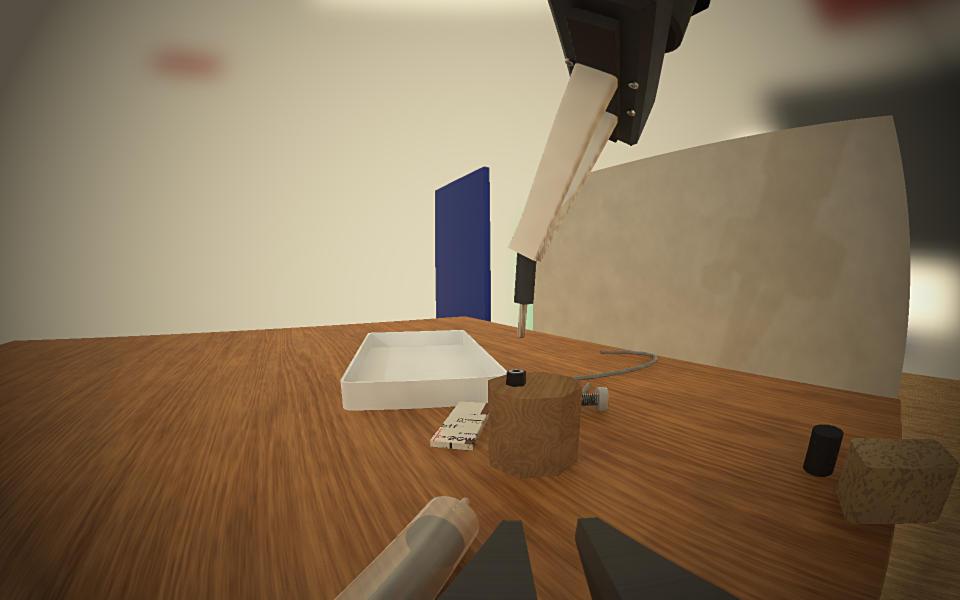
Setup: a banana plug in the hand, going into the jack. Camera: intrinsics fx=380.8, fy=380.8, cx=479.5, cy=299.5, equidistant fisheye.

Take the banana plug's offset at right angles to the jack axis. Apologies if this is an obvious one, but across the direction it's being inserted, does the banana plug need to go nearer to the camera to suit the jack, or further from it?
further

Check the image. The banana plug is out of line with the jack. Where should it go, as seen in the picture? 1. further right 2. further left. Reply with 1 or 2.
2

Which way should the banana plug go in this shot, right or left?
It should go left.

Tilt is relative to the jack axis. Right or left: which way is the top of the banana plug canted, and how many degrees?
Right, 4 degrees

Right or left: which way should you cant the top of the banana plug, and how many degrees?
Left, 4 degrees
